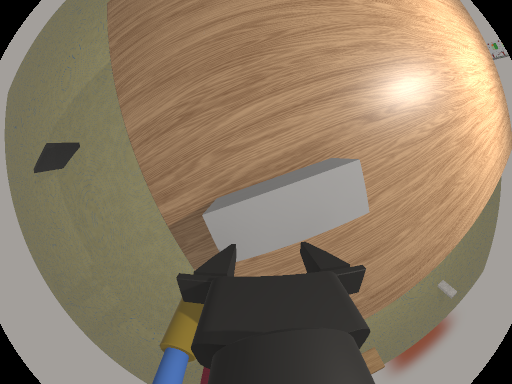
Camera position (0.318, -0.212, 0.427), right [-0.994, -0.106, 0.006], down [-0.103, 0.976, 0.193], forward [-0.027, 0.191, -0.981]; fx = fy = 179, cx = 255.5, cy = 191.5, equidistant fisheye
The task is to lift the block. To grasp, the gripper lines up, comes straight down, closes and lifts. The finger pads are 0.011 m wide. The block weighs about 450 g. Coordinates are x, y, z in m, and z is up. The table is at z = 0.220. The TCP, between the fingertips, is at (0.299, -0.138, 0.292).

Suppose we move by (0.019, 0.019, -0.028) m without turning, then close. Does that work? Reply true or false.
false

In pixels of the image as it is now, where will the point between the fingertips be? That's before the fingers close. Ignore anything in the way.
(245, 250)

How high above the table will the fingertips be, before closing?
0.044 m
